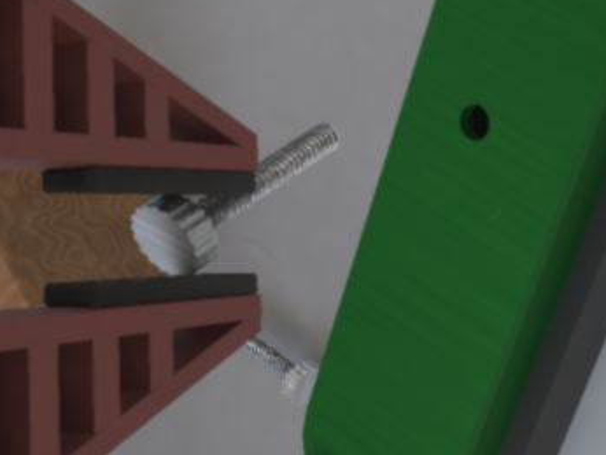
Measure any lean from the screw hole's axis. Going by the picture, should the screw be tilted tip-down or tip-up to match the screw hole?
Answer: tip-down
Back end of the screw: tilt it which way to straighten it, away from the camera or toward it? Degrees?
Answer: Toward the camera, 2°
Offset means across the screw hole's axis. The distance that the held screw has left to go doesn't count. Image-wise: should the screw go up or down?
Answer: Down
